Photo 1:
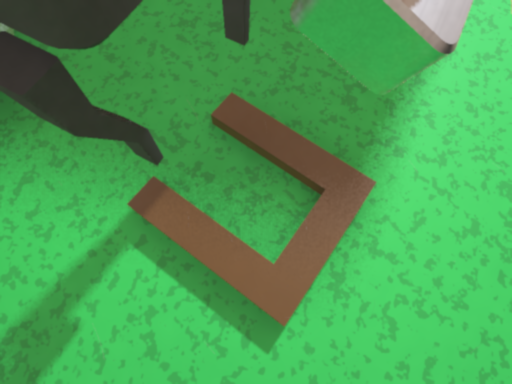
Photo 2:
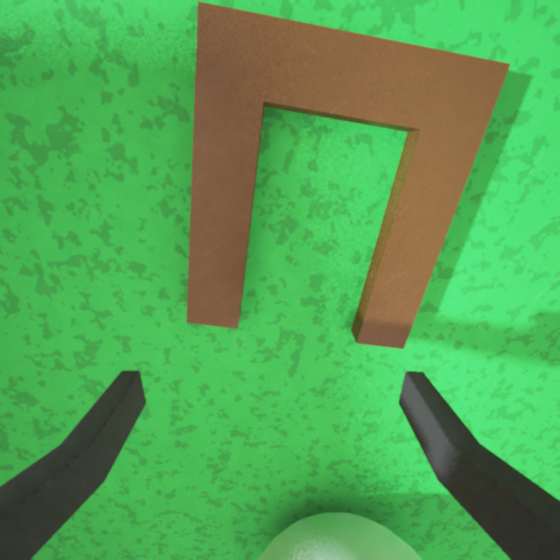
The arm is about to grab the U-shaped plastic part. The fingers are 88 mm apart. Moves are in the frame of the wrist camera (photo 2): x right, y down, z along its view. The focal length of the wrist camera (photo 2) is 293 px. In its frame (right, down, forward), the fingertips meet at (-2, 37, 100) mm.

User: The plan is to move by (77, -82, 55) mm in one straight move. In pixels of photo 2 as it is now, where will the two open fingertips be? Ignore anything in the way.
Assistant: (339, 192) and (504, 194)

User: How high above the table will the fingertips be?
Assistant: -16 mm

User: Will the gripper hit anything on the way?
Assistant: Yes.
